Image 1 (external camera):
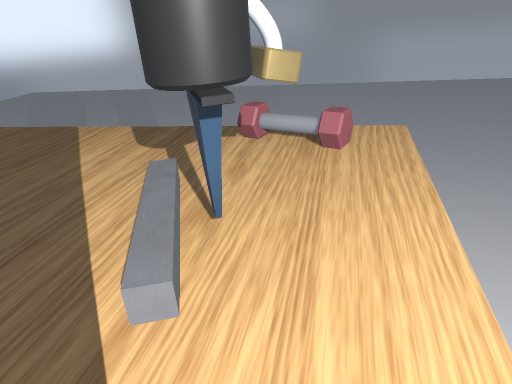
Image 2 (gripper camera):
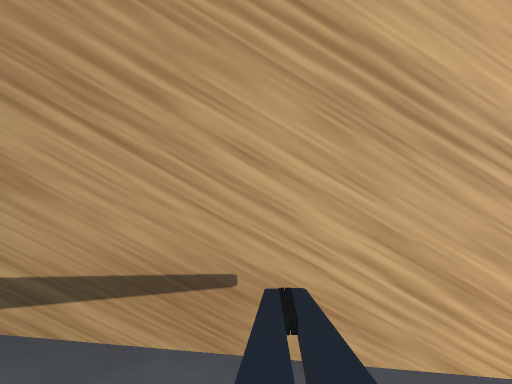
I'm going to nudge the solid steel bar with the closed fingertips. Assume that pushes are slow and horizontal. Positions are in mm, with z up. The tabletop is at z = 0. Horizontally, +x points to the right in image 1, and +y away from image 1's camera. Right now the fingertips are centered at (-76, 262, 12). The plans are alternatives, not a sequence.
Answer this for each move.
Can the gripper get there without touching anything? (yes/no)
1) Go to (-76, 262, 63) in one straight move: yes
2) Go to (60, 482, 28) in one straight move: no
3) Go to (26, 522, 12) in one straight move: no
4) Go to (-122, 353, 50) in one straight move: yes
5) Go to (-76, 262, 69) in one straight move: yes
